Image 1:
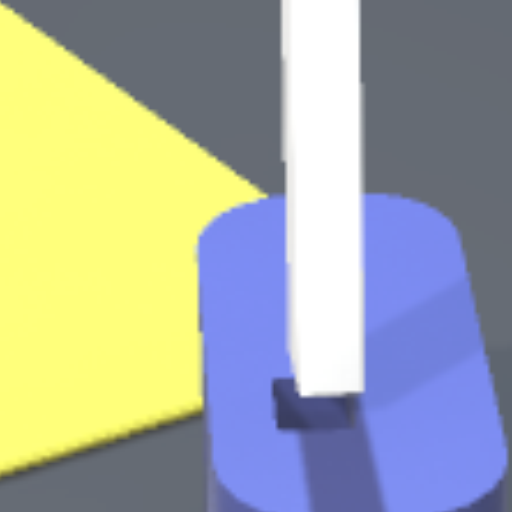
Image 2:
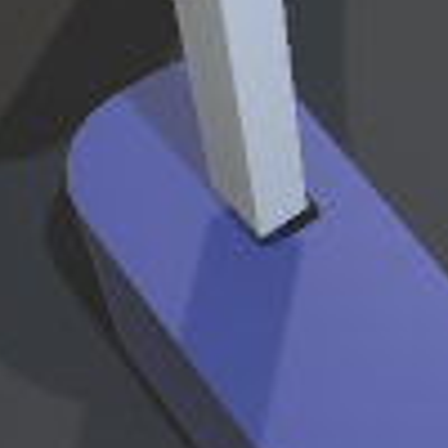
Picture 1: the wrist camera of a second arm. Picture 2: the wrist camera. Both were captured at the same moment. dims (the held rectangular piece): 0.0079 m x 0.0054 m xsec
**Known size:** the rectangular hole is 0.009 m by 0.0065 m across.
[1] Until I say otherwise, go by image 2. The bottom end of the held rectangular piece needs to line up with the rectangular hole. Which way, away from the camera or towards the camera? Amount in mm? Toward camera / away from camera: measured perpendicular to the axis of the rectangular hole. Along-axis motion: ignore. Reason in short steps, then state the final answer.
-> Image 2: bottom at [259, 195], rectangular hole at [268, 199]
Image 1: bottom at [326, 373], rectangular hole at [313, 403]
Let g be the gap along the axis, d the offset away from image 2's camera, and s the offset to the right in image 2
s ≈ -0.8 mm
In image 2 it looks 0.5 mm out along the axis: 0.54 g + 0.84 d = 0.5
In image 1 it looks 2.4 mm out along the axis: 0.86 g - 0.46 d + 0.2 s = 2.4
Solving: g = 2.5 mm, d = -1.0 mm
Answer: Away, 1.0 mm
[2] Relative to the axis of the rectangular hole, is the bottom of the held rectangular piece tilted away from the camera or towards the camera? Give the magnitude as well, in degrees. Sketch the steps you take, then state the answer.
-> If it were straight, the held rectangular piece would be seen about 33° from end-on
It's seen about 33° from end-on
Its rear end leans 33 - 33 = 0°
Answer: 0 degrees
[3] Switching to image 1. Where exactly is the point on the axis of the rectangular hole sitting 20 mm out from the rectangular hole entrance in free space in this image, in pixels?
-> [308, 187]
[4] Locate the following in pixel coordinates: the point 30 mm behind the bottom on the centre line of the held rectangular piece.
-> [320, 43]
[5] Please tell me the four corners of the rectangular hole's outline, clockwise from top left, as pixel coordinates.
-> [270, 378], [348, 374], [356, 429], [276, 432]
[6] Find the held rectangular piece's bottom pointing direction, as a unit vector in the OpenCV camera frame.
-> [0.03, 0.91, 0.42]
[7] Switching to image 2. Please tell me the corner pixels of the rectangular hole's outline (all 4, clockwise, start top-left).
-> [213, 183], [270, 149], [324, 215], [266, 250]
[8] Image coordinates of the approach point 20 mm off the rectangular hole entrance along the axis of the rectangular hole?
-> [248, 70]
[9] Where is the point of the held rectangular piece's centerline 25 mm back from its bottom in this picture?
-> [231, 25]
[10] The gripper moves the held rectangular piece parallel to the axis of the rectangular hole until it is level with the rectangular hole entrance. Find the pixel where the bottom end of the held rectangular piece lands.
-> [261, 210]
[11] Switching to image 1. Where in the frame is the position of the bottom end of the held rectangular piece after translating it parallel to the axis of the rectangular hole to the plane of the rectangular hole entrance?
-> [327, 399]
